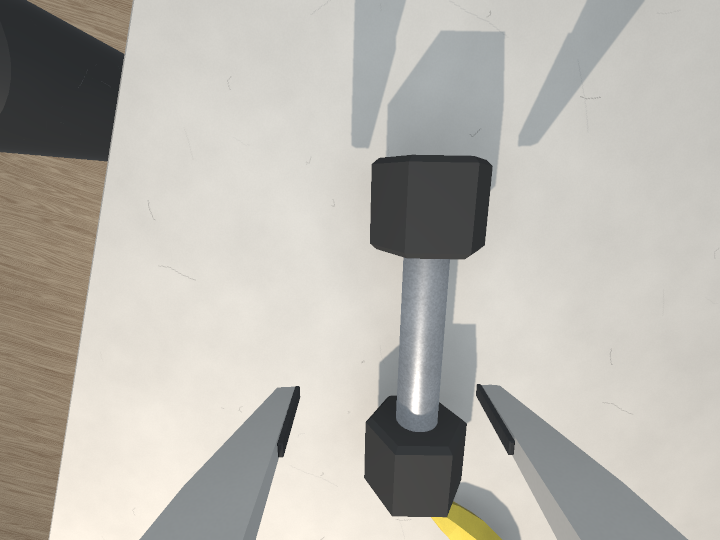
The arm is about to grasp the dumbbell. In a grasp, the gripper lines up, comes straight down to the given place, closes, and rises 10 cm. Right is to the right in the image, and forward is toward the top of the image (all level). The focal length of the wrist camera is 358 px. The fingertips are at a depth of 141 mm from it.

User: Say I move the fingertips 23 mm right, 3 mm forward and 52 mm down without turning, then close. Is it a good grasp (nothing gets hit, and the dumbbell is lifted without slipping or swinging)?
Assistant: No

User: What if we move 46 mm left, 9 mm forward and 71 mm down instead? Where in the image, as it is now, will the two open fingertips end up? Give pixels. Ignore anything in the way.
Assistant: (240, 308) and (358, 307)

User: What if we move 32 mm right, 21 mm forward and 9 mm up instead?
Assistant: (385, 352) and (580, 350)

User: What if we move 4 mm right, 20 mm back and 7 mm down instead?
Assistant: (315, 423) and (477, 422)

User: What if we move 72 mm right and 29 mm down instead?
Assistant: (463, 356) and (610, 354)
